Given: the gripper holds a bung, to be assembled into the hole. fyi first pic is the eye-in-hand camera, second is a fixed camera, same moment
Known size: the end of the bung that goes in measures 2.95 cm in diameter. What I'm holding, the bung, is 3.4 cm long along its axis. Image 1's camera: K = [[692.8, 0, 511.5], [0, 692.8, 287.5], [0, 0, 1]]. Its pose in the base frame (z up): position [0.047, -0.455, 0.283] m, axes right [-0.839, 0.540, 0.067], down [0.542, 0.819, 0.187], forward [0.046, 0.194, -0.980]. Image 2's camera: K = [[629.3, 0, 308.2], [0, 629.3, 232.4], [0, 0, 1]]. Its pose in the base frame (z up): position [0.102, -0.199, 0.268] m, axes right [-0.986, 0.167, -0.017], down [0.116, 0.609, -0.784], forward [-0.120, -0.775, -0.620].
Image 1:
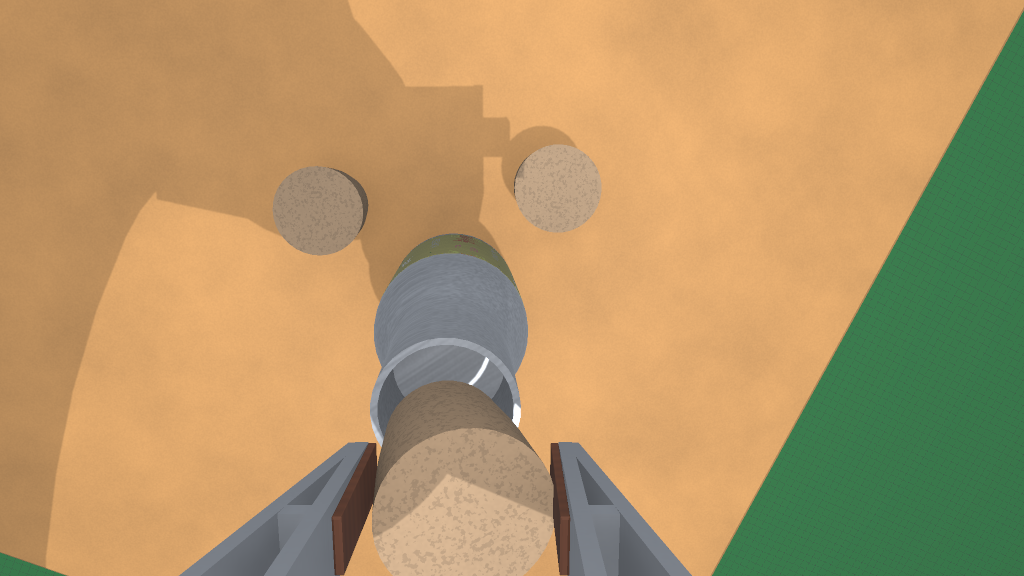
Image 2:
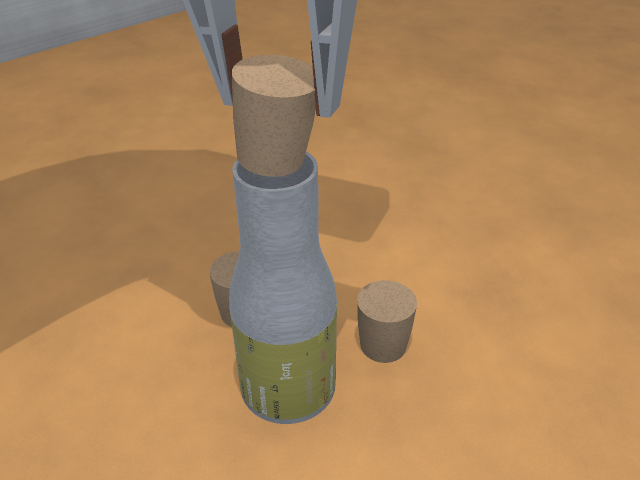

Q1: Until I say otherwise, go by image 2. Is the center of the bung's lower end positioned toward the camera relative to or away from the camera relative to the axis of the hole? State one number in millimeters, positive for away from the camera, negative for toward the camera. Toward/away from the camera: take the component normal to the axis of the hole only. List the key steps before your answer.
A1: Image 2: leading end at x=270, y=157, hole at x=275, y=167
Image 1: leading end at x=445, y=437, hole at x=445, y=410
Let g be the gap along the axis, d the offset away from image 2's camera, and s the offset to the right in image 2
s ≈ -1.7 mm
In image 2 it looks 4.0 mm out along the axis: 0.85 g + 0.53 d = 4.0
In image 1 it looks 5.7 mm out along the axis: 0.36 g - 0.79 d - 0.5 s = 5.7
Solving: g = 6.6 mm, d = -3.1 mm
Answer: -3.1
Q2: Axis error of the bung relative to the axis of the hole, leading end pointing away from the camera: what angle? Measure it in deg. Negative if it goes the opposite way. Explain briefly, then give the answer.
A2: Leading end at x=270, y=157
30 mm back along its center line: x=275, y=86
If it were straight, that would be at x=265, y=84
The difference has a component of 2.0 px toward the camera
At about 1.23 px/mm, that's 2.0 / 1.23 = 1.6 mm
Its tail end leans asin(1.6 / 30) = 3° that way, so its leading end points away from the camera
Answer: 3
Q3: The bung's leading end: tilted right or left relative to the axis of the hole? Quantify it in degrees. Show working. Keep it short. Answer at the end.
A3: Leading end at x=270, y=157
30 mm back along its center line: x=275, y=86
If it were straight, that would be at x=265, y=84
The difference has a component of 10.0 px right
At about 2.83 px/mm, that's 10.0 / 2.83 = 3.5 mm
Its tail end leans asin(3.5 / 30) = 7° that way, so its leading end points left
Answer: 7° left
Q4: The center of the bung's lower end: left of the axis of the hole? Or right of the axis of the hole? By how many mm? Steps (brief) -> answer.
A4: Leading end at x=270, y=157, hole at x=275, y=167
Gap along the axis ≈ 6.7 mm
Pushed straight in, it lands at x=271, y=171
Its miss has a component of 4.2 px left
Scale that way ≈ 2.55 px/mm
Offset = 4.2 / 2.55 = 1.6 mm
Answer: 1.6 mm left
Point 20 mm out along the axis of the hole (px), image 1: x=443, y=447
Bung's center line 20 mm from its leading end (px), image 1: x=456, y=478
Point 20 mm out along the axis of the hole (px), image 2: x=272, y=121
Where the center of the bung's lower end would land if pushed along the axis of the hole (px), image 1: x=446, y=425
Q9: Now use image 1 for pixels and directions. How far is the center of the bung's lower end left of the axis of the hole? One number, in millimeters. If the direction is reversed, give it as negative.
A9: -0.3
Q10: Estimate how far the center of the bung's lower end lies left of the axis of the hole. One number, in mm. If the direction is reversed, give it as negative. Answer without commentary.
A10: -0.3
